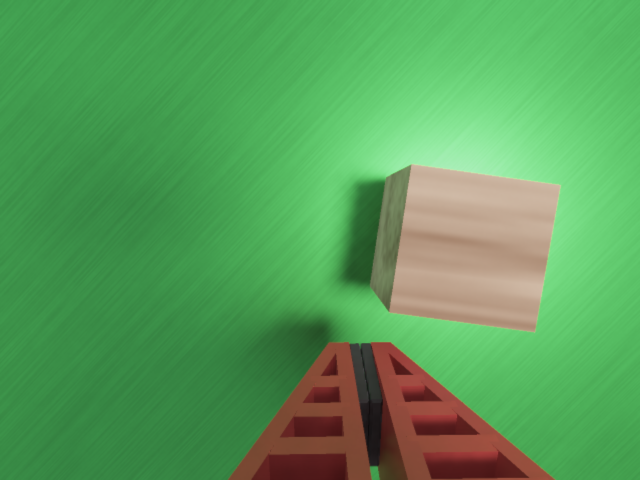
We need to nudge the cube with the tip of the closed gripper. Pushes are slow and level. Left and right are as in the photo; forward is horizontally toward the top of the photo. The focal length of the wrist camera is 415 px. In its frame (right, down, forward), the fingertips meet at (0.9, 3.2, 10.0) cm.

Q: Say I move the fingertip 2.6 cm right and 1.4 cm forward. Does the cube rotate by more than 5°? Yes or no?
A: Yes
